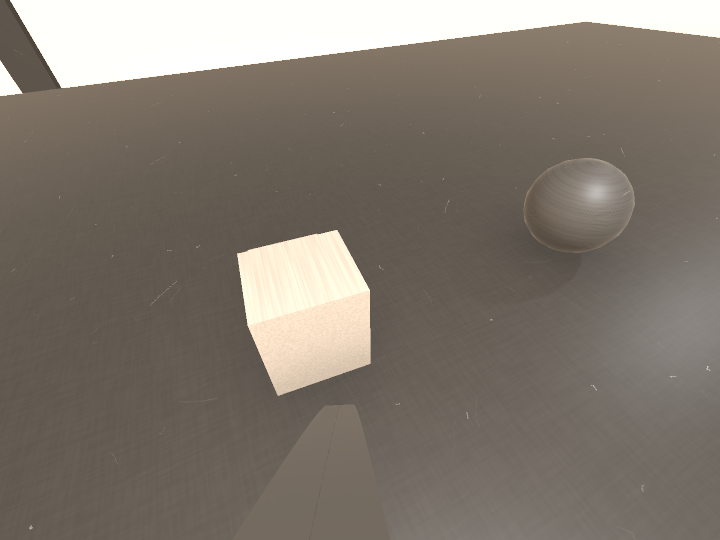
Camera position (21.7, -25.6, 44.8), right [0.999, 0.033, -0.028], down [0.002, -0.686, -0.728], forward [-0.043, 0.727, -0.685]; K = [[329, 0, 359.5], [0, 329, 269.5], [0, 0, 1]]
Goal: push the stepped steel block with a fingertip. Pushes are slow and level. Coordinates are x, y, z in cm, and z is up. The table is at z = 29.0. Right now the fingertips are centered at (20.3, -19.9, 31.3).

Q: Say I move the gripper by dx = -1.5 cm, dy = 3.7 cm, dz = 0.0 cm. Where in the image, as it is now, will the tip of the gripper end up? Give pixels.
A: (315, 339)

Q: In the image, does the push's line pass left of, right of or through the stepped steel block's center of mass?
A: Through it

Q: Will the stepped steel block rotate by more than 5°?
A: No.

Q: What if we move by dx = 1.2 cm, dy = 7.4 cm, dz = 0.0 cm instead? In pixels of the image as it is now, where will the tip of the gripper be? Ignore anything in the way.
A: (371, 284)

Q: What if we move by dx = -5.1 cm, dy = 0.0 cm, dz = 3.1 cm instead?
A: (189, 374)

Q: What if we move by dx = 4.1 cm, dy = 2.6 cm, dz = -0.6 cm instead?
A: (431, 367)

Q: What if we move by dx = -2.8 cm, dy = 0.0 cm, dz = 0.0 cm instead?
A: (273, 413)

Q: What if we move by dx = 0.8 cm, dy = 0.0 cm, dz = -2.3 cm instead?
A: (362, 437)
